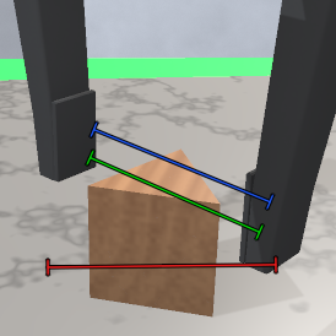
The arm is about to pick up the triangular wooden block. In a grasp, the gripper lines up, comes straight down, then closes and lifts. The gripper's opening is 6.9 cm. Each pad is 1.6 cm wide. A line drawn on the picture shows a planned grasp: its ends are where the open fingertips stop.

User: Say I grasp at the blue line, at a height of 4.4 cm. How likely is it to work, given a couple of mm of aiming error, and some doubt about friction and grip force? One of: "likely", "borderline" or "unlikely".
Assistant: unlikely
